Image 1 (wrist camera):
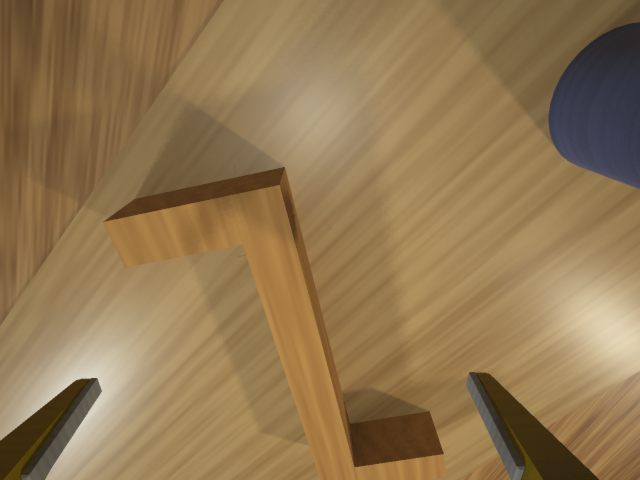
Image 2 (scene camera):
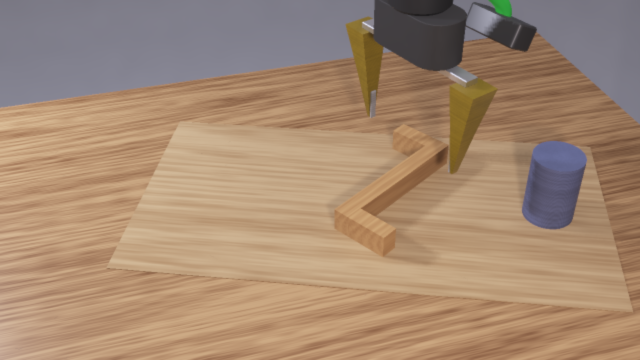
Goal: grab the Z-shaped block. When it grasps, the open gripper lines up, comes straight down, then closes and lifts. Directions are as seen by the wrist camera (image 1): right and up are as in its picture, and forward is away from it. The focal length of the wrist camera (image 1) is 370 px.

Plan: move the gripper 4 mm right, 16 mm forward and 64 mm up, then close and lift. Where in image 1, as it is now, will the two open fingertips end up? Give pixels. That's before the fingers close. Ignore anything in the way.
[140, 178] and [460, 175]

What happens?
It slips out as the fingers close.

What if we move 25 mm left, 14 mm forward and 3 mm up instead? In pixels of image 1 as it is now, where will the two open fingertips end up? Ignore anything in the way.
[50, 359] and [375, 354]

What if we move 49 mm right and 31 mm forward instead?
[279, 351] and [563, 347]

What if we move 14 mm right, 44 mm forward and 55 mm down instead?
[198, 475] and [459, 470]

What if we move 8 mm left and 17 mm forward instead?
[104, 365] and [423, 360]
